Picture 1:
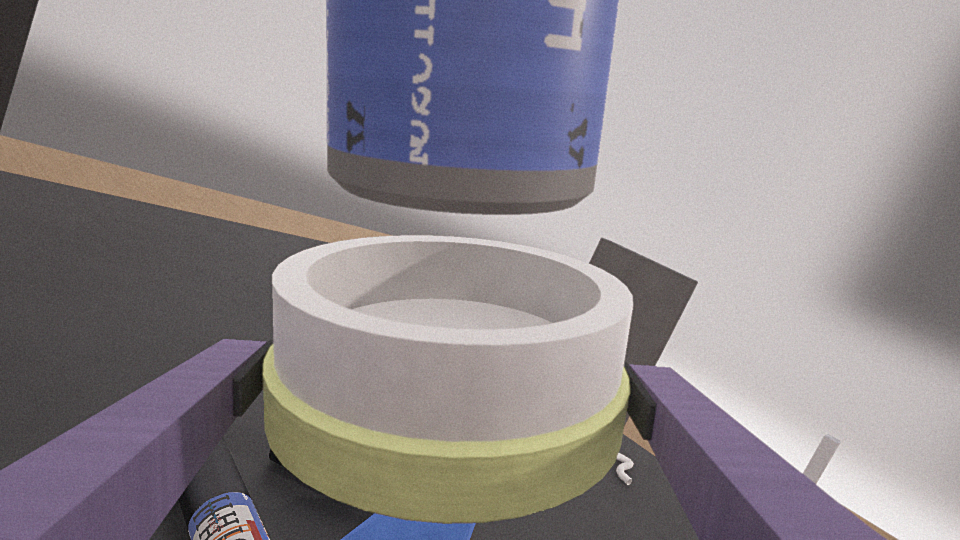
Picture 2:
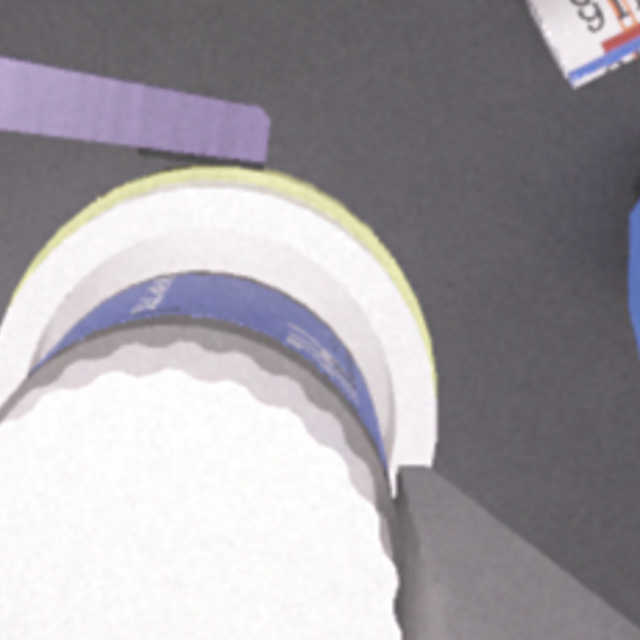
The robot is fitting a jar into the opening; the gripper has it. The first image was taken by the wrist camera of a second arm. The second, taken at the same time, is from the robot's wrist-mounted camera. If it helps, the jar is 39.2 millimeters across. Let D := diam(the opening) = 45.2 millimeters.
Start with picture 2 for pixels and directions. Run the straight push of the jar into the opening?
Yes. It's lined up and straight, so slide it straight in.
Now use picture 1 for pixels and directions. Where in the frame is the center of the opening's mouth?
[455, 275]
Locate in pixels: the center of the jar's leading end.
[461, 189]
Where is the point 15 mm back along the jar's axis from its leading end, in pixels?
[467, 85]
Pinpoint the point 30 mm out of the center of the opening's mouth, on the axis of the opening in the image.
[469, 75]
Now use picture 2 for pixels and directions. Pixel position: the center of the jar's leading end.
[203, 446]
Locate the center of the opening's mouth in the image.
[208, 416]
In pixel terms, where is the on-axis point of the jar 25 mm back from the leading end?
[183, 514]
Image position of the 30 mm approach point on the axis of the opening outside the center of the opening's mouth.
[194, 490]
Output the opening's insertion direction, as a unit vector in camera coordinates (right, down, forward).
[0.01, 0.06, 1.00]
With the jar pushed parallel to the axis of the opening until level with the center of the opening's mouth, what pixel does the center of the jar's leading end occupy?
[208, 416]
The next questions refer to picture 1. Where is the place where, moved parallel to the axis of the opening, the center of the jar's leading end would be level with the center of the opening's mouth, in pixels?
[455, 275]
